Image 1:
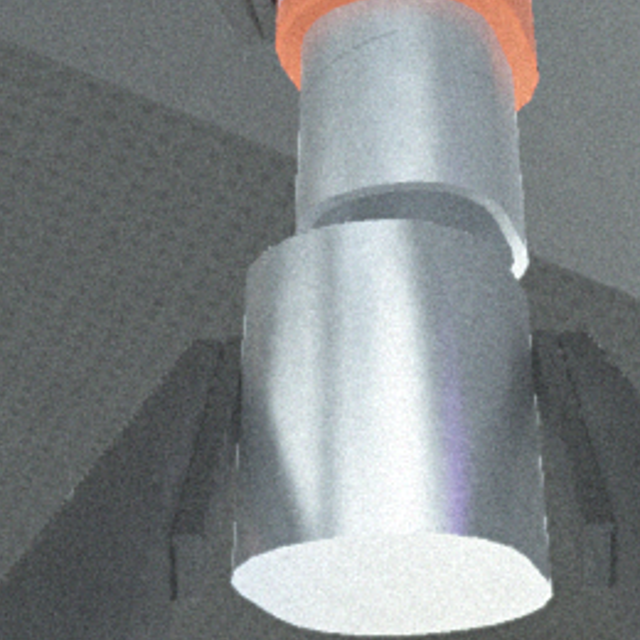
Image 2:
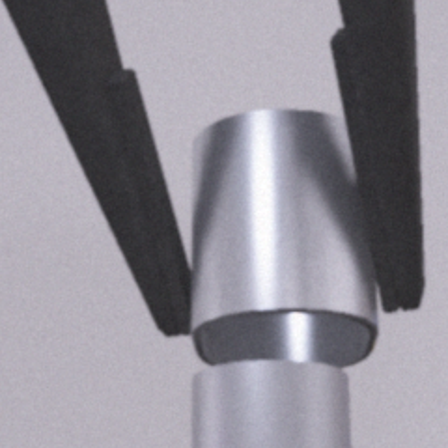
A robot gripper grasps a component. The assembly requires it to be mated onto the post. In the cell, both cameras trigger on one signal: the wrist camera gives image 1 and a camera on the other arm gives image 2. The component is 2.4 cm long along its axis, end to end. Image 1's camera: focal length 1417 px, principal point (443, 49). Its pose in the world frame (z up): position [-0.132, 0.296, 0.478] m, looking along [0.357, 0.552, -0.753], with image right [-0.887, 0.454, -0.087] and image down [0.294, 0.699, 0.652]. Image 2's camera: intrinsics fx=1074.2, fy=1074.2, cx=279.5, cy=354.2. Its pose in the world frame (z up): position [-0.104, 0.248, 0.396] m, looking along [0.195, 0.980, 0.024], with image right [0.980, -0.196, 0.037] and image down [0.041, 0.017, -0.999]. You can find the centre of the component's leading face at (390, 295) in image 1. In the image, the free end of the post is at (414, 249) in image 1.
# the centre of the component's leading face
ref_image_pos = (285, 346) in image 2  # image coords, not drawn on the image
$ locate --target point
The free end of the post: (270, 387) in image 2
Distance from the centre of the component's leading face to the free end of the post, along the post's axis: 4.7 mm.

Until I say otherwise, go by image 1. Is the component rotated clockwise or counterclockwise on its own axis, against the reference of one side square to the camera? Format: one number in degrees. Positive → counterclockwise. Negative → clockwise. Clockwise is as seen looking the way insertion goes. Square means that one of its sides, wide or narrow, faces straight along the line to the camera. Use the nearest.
18

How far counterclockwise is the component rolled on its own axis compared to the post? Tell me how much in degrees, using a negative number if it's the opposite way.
0

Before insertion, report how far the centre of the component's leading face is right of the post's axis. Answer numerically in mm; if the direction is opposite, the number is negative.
-2

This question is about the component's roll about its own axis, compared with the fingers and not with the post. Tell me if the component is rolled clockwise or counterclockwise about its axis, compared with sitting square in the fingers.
Counterclockwise

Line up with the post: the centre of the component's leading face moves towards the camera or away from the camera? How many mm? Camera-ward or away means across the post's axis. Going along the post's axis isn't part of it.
Away, 1 mm
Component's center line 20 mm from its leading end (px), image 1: (395, 530)
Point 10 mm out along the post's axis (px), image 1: (417, 355)
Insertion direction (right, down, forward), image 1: [-0.03, -0.81, 0.58]
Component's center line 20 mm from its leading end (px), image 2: (281, 194)
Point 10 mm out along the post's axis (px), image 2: (269, 308)
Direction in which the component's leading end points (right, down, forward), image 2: [0.02, 0.96, -0.28]
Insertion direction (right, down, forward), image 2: [0.02, 0.96, -0.28]
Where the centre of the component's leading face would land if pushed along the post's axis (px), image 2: (285, 384)
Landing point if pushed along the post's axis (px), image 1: (390, 246)

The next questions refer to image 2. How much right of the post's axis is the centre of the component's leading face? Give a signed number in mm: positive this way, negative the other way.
2

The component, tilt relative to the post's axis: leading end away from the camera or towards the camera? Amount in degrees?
0°
